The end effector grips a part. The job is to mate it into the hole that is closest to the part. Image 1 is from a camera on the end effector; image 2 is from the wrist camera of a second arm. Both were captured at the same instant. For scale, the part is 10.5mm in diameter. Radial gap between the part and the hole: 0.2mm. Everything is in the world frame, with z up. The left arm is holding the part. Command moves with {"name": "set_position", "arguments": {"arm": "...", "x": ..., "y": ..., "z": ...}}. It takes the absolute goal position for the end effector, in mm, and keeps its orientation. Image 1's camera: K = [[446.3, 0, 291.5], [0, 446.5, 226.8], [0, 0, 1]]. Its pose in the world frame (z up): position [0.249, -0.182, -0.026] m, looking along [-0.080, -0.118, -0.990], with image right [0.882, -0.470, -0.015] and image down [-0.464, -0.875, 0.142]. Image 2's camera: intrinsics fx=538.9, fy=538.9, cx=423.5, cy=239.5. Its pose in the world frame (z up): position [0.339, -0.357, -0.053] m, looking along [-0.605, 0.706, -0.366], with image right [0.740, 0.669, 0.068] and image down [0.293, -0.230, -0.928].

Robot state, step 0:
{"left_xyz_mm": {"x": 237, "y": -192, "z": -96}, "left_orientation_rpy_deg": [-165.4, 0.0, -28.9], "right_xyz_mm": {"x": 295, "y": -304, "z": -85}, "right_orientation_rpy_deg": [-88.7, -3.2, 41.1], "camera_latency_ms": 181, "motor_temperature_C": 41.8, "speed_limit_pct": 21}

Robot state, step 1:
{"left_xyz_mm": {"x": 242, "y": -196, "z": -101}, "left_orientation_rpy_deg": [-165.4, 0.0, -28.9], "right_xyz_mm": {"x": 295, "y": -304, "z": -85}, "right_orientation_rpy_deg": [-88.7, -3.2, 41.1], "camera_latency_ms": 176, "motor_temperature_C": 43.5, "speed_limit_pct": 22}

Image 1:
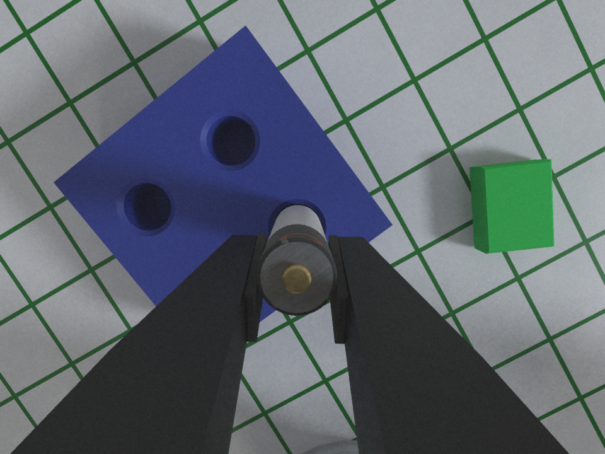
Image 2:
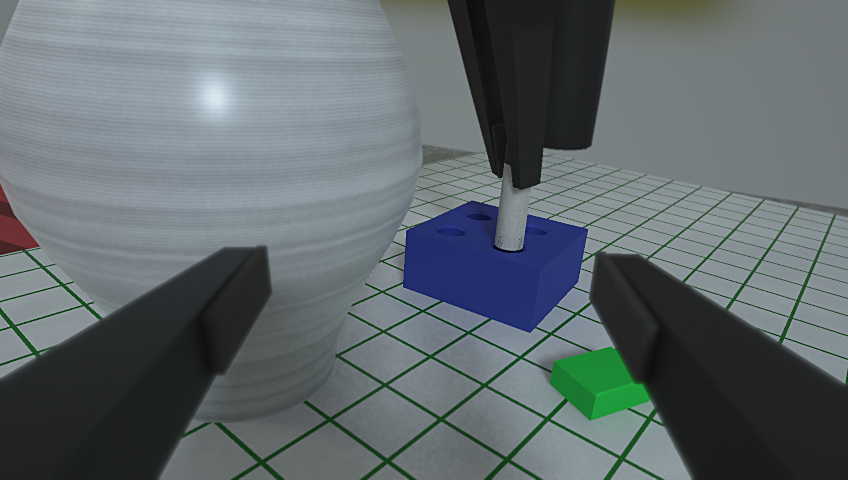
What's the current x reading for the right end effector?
295
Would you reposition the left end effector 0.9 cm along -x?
{"name": "set_position", "arguments": {"arm": "left", "x": 233, "y": -196, "z": -101}}
